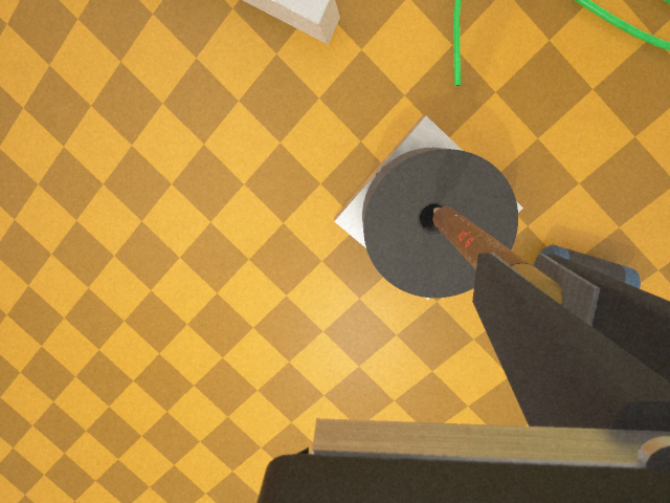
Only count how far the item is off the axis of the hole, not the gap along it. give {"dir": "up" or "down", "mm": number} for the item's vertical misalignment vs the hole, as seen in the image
{"dir": "up", "mm": 6.2}
